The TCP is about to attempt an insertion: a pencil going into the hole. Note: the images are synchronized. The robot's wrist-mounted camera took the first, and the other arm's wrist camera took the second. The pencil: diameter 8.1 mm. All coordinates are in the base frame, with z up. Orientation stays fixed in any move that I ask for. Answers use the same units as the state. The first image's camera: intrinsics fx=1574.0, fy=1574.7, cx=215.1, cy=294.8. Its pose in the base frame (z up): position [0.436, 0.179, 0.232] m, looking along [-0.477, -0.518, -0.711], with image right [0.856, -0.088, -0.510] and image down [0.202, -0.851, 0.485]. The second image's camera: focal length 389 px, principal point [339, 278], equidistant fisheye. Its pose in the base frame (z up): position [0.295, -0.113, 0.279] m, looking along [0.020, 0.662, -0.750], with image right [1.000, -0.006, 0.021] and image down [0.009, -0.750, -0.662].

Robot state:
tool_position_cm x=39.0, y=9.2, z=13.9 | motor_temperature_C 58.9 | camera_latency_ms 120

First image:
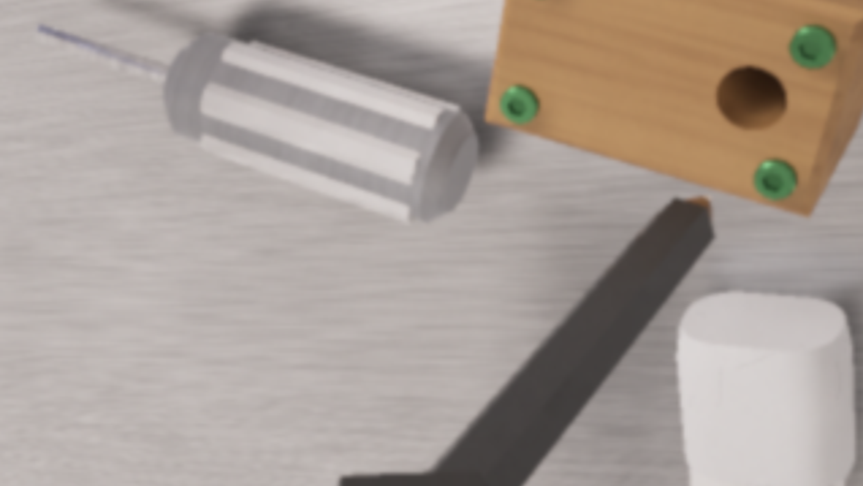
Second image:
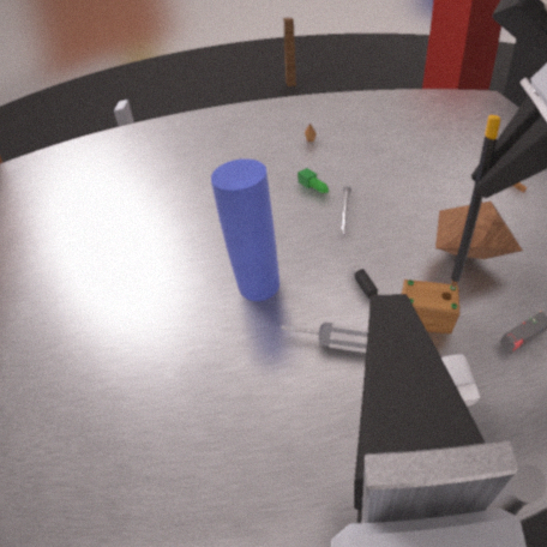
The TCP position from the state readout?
x=39.0, y=9.2, z=13.9
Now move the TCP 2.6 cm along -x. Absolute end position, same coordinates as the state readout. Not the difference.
x=36.4, y=9.2, z=13.9
